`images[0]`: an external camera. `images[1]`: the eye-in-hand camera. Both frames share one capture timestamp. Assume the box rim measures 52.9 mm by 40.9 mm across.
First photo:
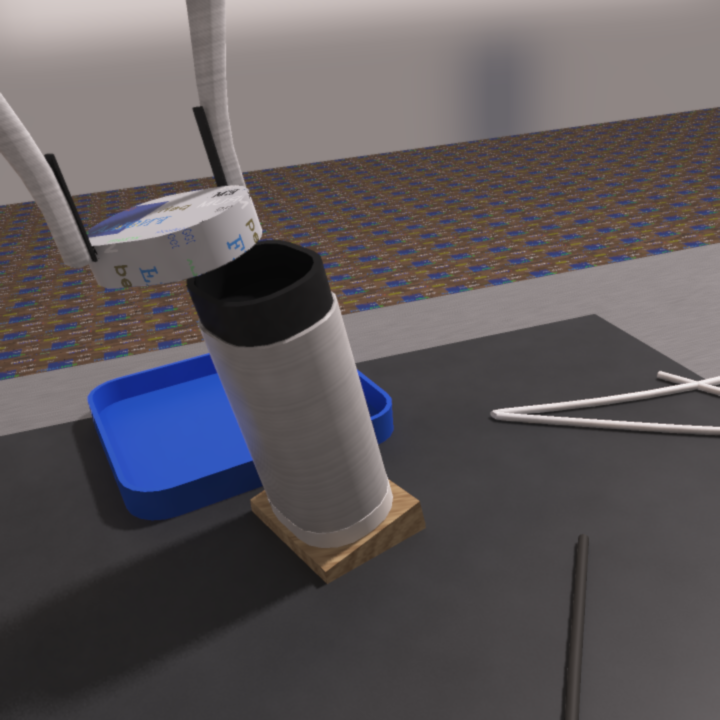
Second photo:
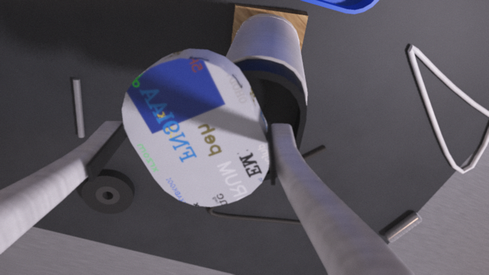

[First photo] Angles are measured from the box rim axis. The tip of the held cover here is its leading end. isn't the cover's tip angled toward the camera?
yes

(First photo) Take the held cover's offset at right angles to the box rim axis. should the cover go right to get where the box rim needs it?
yes

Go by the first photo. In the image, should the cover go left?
No
